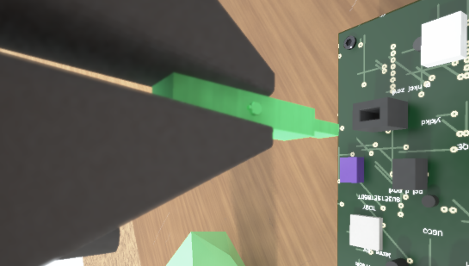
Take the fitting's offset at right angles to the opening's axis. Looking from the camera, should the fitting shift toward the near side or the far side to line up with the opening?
Far side
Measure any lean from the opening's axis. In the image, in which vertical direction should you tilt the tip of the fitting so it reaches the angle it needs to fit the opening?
Up
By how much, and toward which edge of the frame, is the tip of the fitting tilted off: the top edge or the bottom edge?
3° toward the bottom edge
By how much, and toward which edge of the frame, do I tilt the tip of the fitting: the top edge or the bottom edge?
3° toward the top edge
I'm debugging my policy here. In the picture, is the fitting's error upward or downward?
Downward
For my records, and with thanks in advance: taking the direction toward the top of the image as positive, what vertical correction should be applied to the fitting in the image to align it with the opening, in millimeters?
+5.6 mm
